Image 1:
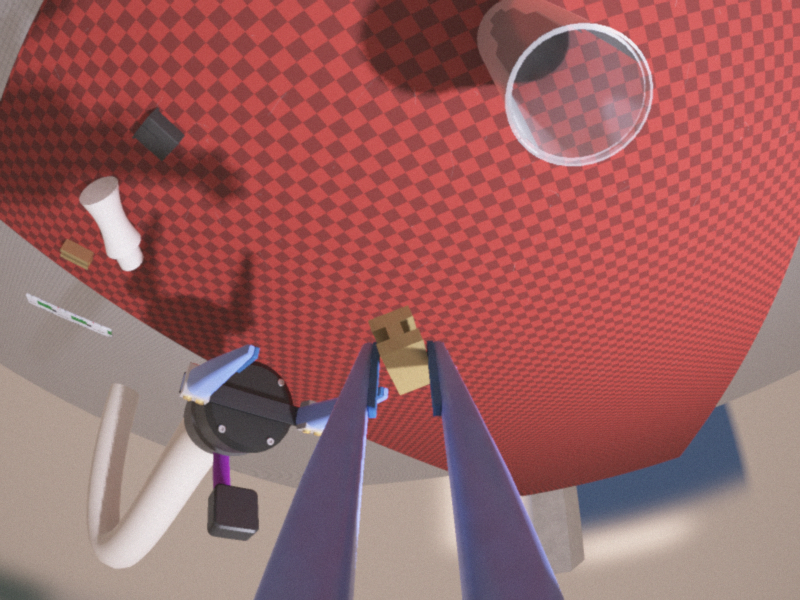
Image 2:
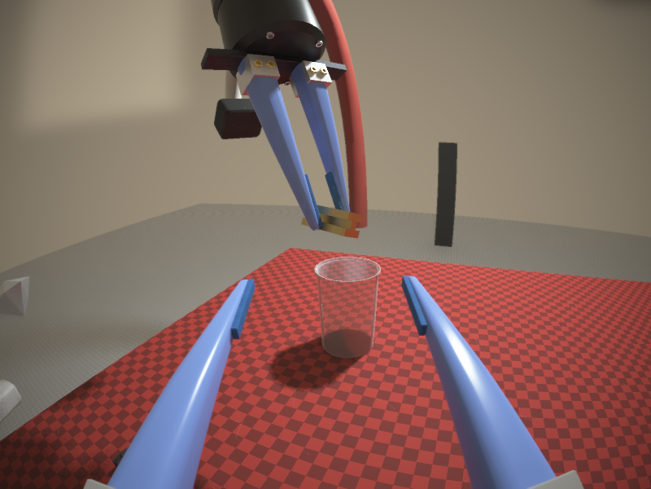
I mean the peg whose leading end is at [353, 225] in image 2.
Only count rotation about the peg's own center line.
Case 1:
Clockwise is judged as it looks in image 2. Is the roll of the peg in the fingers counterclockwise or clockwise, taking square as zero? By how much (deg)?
18° clockwise
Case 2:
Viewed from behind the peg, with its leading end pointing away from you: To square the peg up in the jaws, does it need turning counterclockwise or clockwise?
clockwise
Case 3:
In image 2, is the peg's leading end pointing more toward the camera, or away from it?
toward
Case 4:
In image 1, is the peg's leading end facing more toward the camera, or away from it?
away
